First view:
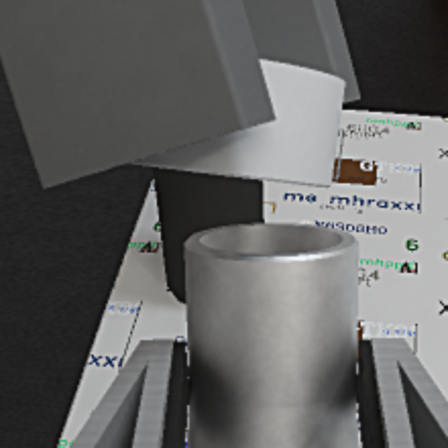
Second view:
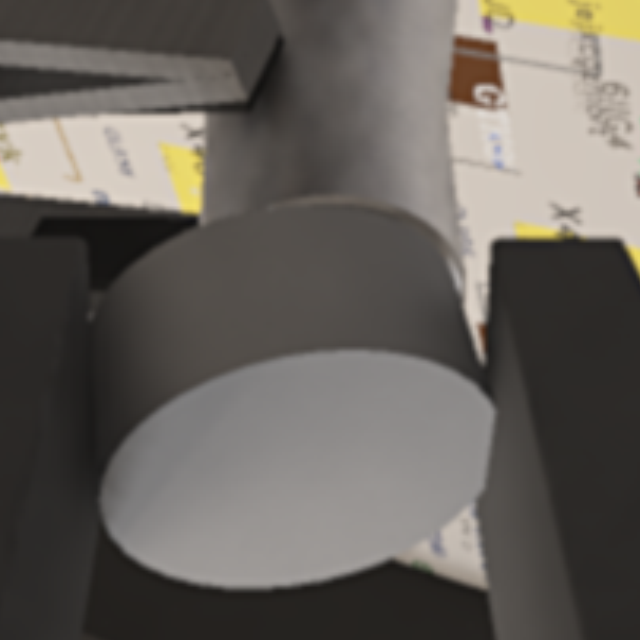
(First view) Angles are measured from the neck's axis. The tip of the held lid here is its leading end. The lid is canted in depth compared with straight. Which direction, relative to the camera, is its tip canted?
Toward the camera
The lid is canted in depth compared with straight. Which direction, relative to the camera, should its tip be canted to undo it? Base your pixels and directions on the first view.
Away from the camera
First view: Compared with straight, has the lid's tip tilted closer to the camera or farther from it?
Closer to the camera.
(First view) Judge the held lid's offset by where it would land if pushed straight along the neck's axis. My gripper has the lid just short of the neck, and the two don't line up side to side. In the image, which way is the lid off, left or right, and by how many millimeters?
Left, 6.3 mm
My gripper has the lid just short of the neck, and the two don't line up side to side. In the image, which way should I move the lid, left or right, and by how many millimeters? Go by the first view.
Right, 6.3 mm
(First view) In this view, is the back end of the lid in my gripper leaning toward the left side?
No
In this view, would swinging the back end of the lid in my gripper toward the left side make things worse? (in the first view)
No
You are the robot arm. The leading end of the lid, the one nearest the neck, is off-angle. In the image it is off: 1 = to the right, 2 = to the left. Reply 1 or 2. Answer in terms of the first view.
2
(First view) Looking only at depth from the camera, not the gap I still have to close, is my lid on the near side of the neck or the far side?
It's on the near side.
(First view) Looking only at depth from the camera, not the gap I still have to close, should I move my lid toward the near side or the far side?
Toward the far side.
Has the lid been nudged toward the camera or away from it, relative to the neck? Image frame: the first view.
Toward it
